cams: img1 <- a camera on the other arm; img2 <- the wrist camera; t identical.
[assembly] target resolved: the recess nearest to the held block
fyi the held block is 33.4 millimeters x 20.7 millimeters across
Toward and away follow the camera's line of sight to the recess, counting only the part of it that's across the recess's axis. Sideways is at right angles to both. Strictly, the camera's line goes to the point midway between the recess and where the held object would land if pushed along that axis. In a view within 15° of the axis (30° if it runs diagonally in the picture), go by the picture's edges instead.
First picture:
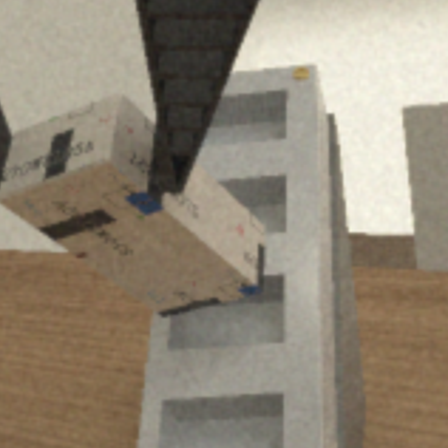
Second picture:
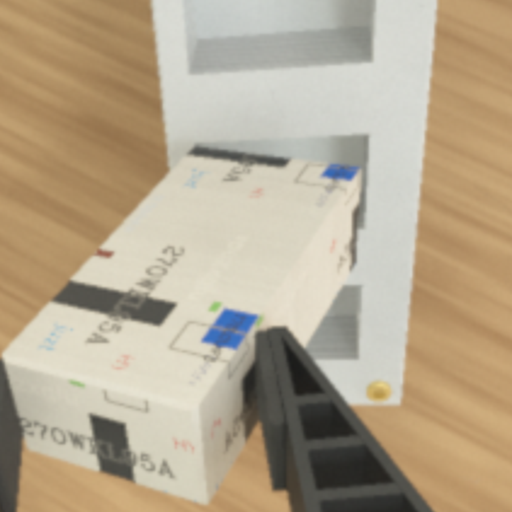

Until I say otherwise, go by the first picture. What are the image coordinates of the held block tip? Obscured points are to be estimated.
[216, 273]

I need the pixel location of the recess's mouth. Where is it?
[227, 311]

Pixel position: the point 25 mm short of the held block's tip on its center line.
[166, 233]

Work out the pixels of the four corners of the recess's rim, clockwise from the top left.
[173, 282], [285, 273], [284, 342], [166, 350]

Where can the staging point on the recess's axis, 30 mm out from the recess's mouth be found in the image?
[203, 262]

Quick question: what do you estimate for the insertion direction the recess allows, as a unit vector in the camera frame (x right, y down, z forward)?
[0.15, 0.63, 0.76]

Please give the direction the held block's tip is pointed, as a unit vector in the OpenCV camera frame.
[0.47, 0.57, 0.67]

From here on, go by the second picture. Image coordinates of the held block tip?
[276, 202]

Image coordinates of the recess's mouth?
[281, 186]

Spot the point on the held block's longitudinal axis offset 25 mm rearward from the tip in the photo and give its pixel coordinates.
[224, 271]

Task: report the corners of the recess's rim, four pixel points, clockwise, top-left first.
[194, 143], [369, 133], [364, 229], [202, 234]

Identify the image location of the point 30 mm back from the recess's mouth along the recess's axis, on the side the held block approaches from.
[275, 268]

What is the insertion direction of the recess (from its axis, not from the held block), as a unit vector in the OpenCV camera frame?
[0.17, -0.69, 0.70]

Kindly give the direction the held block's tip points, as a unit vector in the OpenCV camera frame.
[0.49, -0.64, 0.59]

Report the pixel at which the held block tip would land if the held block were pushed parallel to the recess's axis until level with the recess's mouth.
[279, 165]

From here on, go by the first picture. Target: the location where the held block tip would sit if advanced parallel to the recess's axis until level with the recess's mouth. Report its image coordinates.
[226, 296]

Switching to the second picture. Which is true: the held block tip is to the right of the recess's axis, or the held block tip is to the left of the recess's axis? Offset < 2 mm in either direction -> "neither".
neither

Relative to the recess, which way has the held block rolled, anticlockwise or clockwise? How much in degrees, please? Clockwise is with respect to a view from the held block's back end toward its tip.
0.3° clockwise

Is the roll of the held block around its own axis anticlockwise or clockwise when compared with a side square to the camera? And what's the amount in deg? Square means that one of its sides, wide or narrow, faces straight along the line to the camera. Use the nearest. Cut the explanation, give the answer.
32.9° anticlockwise

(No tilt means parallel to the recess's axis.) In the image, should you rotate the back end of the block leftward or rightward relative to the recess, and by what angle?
Rightward, 19.7°

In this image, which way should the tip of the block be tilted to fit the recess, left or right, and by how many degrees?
Left, 19.7 degrees

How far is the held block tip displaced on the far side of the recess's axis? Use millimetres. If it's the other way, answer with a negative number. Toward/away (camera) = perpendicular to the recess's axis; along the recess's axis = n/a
-4.9

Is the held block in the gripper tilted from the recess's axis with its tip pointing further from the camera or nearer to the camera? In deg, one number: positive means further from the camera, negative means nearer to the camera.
-1.2

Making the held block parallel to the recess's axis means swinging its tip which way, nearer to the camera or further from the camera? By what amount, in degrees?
1.2° further

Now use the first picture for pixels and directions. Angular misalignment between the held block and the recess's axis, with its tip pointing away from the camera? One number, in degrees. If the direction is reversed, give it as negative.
-9.2

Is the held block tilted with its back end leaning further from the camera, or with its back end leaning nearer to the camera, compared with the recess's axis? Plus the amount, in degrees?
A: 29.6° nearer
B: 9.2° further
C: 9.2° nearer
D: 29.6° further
B

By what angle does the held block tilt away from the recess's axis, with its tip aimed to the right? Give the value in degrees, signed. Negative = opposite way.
17.6

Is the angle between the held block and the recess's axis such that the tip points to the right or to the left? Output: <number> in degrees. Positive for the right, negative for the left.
17.6
